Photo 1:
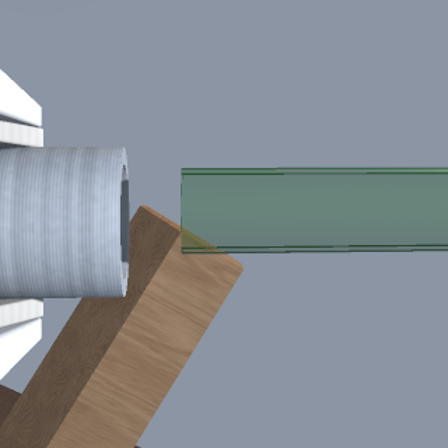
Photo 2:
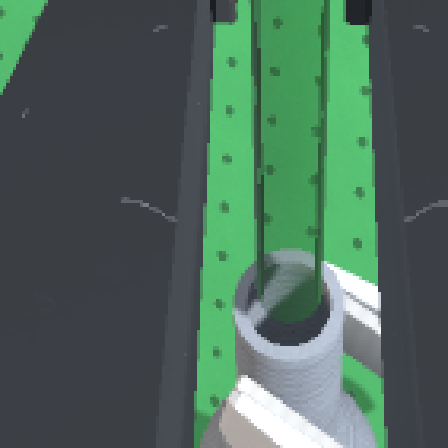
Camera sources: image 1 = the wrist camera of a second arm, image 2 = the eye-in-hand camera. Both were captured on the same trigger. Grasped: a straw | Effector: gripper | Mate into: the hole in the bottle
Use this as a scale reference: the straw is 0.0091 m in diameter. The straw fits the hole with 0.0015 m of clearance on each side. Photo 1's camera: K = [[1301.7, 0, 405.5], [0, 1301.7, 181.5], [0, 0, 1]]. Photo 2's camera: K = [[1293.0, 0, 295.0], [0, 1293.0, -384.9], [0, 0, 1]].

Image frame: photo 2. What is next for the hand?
Move the straw 1.3 mm farther from the camera. Then slide it straight in.
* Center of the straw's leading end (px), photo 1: (181, 211)
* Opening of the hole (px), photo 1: (124, 221)
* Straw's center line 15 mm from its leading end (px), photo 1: (323, 210)
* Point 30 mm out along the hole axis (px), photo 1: (405, 219)
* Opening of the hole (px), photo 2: (289, 302)
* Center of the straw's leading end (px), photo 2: (289, 289)
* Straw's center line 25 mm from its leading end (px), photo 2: (289, 183)
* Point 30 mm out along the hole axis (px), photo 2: (289, 178)
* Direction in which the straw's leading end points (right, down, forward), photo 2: [0.00, 0.83, 0.56]
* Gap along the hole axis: 6.0 mm
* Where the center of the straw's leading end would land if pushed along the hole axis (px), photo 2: (289, 312)
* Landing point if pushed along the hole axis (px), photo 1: (124, 211)
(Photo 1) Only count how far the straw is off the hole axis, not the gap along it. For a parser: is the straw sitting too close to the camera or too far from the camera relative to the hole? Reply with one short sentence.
It is too close to the camera.
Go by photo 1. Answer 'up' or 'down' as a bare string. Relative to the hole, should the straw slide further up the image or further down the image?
down
